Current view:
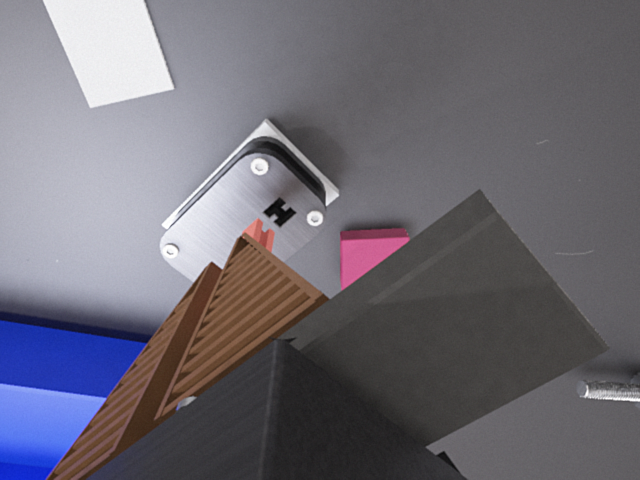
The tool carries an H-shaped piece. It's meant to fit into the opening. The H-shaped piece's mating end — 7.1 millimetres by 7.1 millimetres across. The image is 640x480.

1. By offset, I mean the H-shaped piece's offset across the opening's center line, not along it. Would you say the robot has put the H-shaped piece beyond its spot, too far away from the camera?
Yes

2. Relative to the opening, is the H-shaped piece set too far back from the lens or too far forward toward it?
Too far back from the lens, 2 mm.

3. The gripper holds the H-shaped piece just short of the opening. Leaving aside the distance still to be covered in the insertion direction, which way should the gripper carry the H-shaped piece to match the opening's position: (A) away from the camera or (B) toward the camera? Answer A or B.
B

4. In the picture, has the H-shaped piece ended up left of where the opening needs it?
Yes

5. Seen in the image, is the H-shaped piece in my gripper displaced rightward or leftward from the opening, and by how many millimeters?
Leftward, 5 mm

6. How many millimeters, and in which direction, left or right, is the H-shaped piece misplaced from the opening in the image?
5 mm, left
